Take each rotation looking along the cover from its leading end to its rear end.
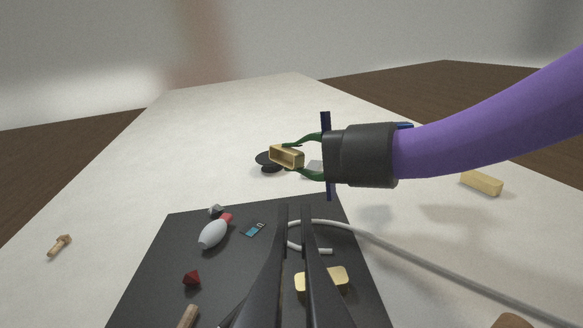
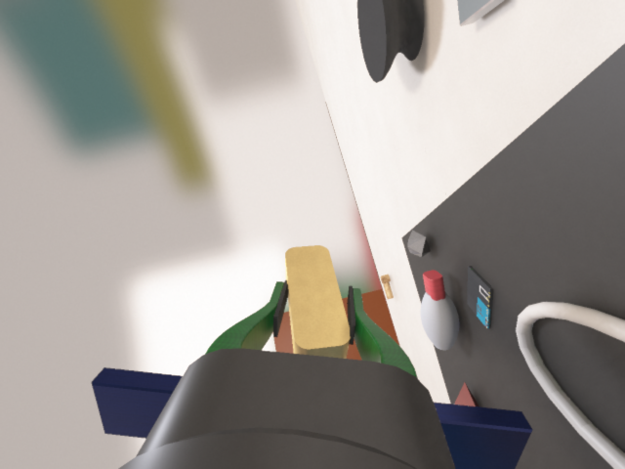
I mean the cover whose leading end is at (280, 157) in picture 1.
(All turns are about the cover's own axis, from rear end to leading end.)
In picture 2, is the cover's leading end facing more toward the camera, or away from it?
away
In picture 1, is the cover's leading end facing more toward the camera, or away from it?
toward
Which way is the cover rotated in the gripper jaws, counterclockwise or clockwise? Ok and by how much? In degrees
clockwise, 13.3°
